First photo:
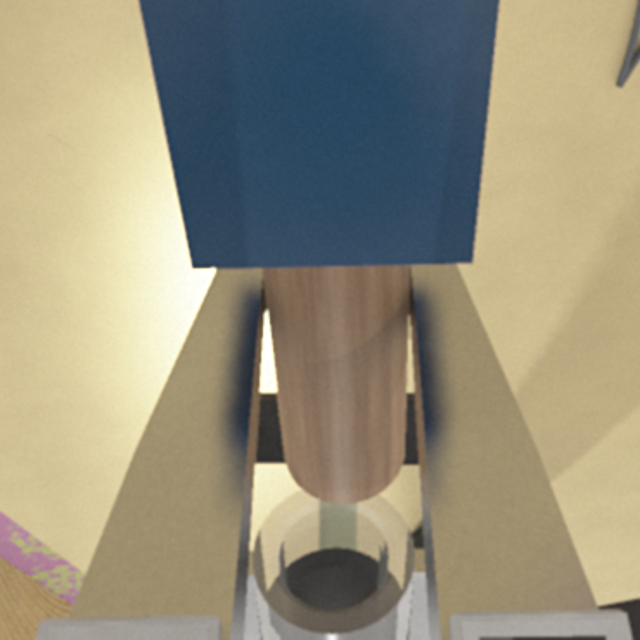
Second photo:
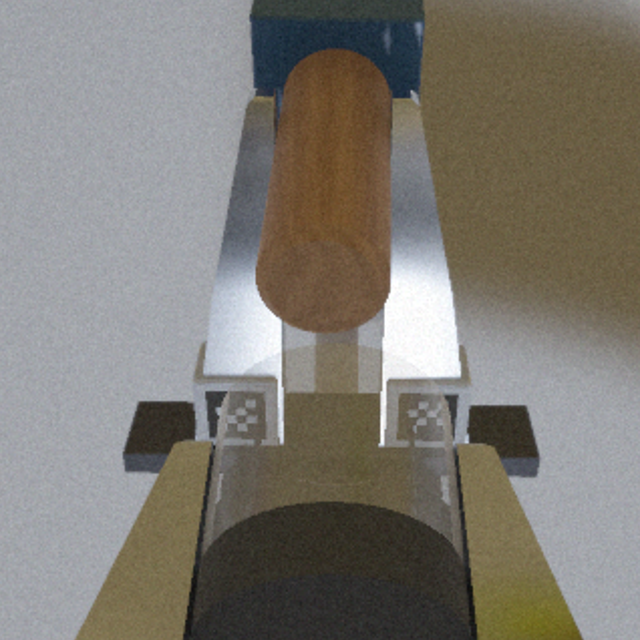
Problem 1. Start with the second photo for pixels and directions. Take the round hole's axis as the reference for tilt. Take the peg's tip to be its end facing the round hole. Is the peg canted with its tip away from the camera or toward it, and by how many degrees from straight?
Tip toward the camera, 2°
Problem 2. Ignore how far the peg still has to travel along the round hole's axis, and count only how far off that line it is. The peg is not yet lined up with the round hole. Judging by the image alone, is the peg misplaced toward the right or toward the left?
Toward the left
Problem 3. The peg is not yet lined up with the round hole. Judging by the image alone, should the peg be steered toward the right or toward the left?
Toward the right
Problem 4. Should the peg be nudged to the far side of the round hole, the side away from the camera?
Yes
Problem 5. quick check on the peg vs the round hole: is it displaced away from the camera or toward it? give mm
toward the camera, 2.9 mm
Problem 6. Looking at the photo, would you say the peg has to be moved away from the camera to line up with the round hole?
Yes
